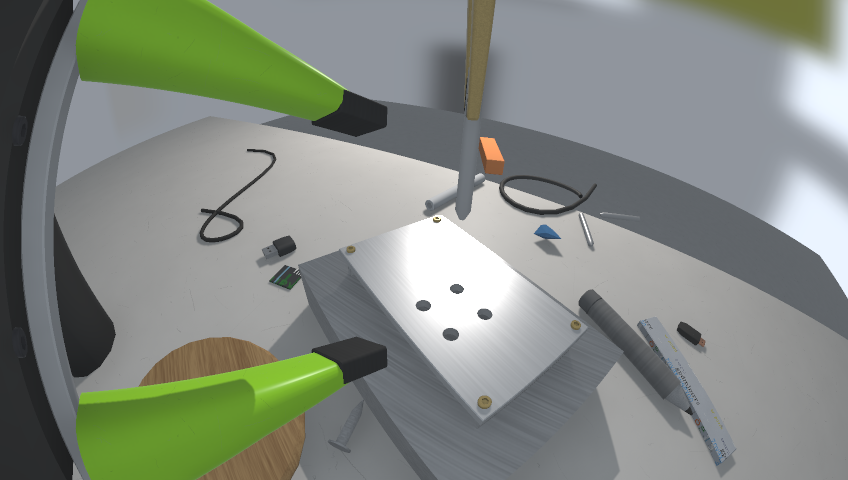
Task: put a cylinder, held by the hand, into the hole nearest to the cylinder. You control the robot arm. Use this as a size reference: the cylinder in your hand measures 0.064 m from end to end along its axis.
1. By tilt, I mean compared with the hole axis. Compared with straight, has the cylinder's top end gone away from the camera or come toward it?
Away
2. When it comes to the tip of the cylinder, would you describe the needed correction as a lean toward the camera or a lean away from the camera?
Away
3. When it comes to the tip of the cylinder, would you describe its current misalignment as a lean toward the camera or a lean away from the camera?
Toward
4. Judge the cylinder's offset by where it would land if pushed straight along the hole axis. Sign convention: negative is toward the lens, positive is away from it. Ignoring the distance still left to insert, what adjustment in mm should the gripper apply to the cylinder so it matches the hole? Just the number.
-1.5
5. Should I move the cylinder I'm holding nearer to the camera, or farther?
I should move it nearer.
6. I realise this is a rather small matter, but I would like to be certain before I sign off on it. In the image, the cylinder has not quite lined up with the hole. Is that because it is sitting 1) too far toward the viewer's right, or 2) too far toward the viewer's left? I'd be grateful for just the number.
2
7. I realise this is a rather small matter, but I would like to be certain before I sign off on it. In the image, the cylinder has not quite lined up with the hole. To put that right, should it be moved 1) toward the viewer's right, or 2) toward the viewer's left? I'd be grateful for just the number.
1
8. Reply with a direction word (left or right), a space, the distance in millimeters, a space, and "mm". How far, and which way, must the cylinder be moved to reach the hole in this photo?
right 2.3 mm
